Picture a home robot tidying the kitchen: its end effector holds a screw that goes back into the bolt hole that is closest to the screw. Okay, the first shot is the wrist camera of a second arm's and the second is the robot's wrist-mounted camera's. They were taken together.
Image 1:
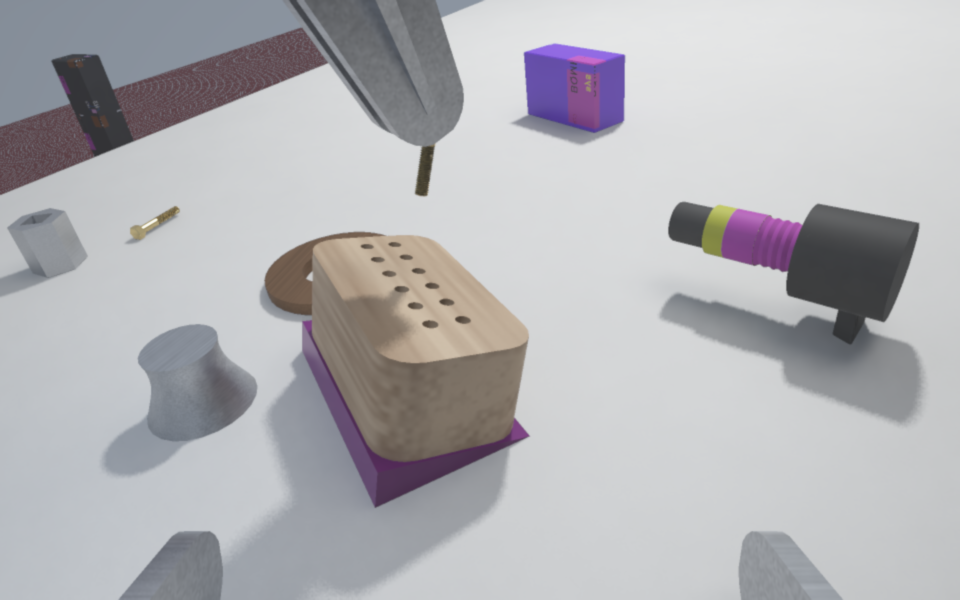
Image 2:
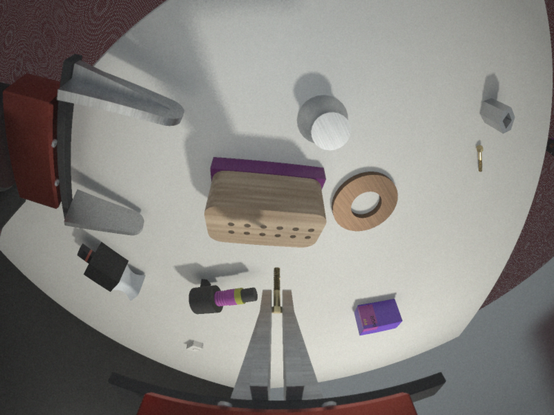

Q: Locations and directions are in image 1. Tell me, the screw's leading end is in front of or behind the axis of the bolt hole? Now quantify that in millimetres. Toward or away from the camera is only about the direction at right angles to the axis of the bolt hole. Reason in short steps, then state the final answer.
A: Image 1: tip at (421, 194), bolt hole at (418, 271)
Image 2: tip at (276, 268), bolt hole at (277, 235)
Let g be the gap along the axis, d the offset away from image 1's camera, and s the offset to the right in image 1
s ≈ -1.3 mm
In image 1 it looks 21.3 mm out along the axis: 0.91 g + 0.42 d = 21.3
In image 2 it looks -0.5 mm across the axis (right is positive): 0.85 d - 0.53 s = -0.5
Solving: g = 24.1 mm, d = -1.4 mm
Final answer: in front, 1.4 mm
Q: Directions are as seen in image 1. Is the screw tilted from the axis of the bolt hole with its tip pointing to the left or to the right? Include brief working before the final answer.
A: Tip at (421, 194)
10 mm back along its center line: (426, 159)
If it were straight, that would be at (424, 159)
The difference has a component of 2.2 px to the right
At about 3.68 px/mm, that's 2.2 / 3.68 = 0.6 mm
Its back end leans asin(0.6 / 10) = 3° that way, so its tip points to the left
Final answer: left
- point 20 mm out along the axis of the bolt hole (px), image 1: (424, 207)
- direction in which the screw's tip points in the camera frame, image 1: [-0.18, 0.90, 0.40]
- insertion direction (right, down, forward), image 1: [-0.12, 0.89, 0.44]
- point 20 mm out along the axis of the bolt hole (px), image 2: (277, 263)
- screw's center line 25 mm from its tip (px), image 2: (276, 308)
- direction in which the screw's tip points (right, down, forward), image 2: [0.00, -0.83, 0.55]
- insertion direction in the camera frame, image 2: [0.00, -0.79, 0.61]
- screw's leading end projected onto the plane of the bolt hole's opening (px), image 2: (276, 234)
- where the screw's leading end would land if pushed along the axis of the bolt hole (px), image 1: (414, 272)
